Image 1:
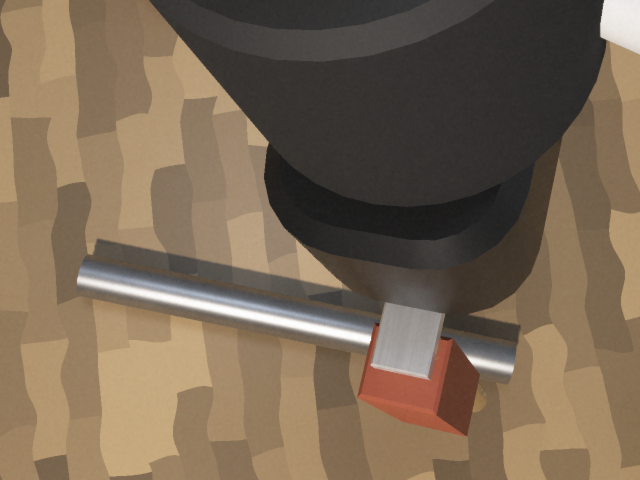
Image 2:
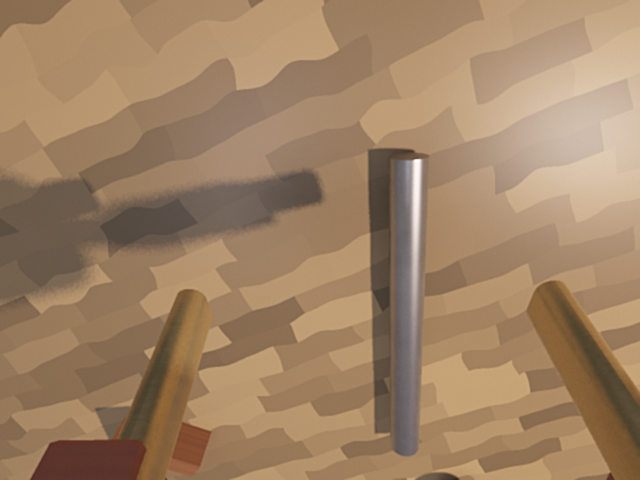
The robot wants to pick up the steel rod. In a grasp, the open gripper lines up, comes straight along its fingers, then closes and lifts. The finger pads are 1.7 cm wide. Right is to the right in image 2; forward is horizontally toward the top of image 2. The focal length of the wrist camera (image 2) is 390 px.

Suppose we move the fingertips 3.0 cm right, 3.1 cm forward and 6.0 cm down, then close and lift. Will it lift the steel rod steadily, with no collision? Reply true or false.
false

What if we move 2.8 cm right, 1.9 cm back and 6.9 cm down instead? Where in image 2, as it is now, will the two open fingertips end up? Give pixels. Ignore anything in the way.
[308, 264] and [511, 259]

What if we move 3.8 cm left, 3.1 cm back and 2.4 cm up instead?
[68, 440] and [409, 437]
